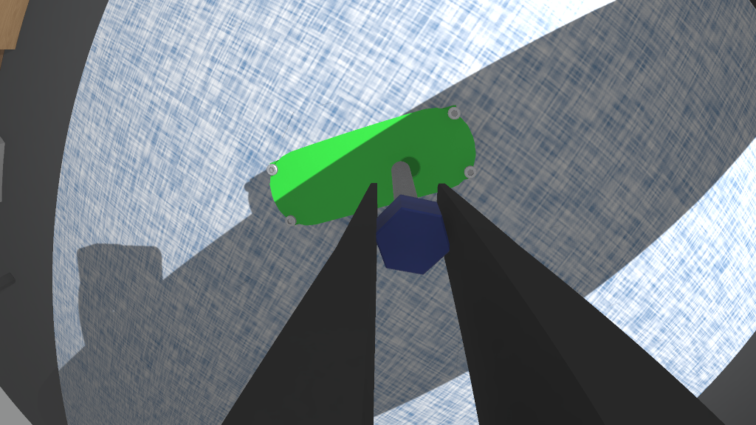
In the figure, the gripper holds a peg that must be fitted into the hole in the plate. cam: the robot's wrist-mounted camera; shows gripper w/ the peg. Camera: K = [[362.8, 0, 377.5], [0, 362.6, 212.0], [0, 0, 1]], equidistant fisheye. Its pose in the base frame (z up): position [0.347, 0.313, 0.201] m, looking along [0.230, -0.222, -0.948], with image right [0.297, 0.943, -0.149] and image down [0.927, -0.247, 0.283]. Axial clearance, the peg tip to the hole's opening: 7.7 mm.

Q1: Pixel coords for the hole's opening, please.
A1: (409, 167)

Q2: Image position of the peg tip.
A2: (400, 170)

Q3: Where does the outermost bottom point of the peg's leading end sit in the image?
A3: (400, 179)

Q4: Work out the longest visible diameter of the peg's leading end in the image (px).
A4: 19 px

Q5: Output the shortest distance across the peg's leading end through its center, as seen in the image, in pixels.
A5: 18 px

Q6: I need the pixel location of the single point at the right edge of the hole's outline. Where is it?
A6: (419, 168)

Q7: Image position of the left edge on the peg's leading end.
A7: (391, 170)

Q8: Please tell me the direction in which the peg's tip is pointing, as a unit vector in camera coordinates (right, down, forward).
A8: [0.01, -0.39, 0.92]

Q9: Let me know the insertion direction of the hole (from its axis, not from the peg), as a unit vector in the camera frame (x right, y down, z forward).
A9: [0.15, -0.28, 0.95]

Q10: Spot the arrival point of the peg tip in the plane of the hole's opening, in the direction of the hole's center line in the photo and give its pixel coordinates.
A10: (402, 167)

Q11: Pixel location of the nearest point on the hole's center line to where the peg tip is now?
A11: (407, 170)

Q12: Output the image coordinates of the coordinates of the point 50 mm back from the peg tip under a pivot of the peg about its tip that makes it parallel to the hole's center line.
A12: (386, 197)

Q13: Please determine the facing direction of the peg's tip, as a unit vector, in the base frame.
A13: [-0.14, -0.10, -0.98]

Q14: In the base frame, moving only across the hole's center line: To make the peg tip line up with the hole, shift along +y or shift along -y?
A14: +y

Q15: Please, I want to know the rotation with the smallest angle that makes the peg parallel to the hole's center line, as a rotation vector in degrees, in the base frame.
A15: [6, -8, 0]

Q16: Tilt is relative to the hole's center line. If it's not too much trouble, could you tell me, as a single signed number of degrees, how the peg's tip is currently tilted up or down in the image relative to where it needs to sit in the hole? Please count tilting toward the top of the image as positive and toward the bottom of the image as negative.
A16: +6°

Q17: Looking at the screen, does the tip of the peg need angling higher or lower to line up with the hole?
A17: Lower

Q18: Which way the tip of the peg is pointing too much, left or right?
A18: It points too much to the left.

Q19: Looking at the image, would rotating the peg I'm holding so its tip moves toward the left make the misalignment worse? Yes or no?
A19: Yes

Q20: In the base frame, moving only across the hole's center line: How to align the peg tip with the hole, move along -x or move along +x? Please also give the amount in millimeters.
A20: +x, 0.9 mm
